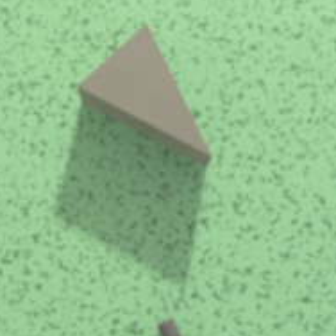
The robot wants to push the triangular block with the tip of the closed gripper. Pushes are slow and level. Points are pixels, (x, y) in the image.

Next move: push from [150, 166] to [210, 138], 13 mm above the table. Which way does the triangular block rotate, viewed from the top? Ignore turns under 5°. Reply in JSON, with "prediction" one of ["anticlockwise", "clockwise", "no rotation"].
{"prediction": "anticlockwise"}
